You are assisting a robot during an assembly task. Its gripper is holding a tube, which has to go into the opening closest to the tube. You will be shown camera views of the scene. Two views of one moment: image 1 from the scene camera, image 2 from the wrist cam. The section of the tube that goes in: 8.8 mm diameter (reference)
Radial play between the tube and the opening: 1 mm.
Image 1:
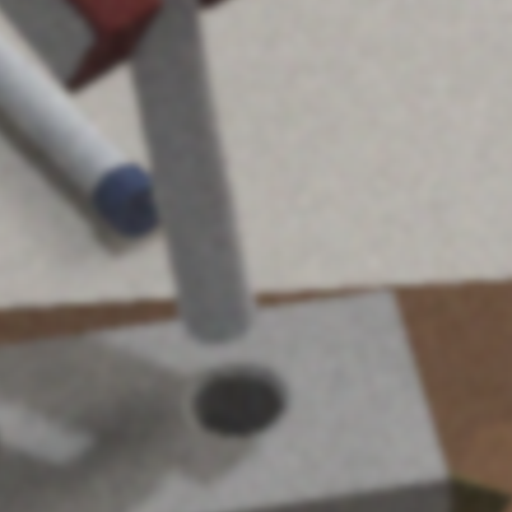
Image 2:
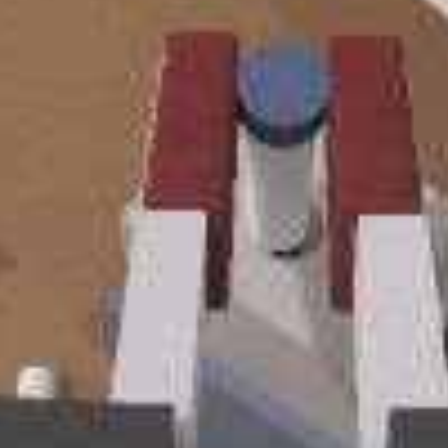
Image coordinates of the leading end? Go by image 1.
(220, 324)

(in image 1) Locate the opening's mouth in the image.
(236, 400)

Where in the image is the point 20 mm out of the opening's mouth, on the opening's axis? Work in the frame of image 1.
(226, 273)

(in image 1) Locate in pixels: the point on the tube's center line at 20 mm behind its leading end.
(192, 183)

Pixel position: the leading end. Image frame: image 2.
(277, 225)

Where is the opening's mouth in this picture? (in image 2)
(290, 223)

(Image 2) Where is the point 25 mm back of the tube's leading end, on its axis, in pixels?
(279, 171)

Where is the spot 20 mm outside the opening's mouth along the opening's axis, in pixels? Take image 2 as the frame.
(293, 165)

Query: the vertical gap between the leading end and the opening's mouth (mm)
8

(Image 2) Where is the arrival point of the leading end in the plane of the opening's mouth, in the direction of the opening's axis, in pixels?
(276, 247)

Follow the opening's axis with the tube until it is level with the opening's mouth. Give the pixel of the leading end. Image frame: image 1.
(224, 375)

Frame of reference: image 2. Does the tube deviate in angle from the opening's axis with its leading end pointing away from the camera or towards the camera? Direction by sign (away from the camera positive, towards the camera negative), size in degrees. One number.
+7.9

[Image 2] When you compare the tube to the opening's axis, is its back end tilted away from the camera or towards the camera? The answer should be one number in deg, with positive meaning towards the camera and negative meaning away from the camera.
+7.9

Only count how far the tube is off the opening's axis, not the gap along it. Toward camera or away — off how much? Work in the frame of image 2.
4 mm toward the camera.

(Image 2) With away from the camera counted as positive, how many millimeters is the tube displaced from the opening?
-4 mm

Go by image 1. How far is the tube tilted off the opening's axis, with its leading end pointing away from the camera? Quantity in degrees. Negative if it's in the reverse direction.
-6.0

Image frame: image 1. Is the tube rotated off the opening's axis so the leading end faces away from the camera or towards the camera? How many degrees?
6.0° towards
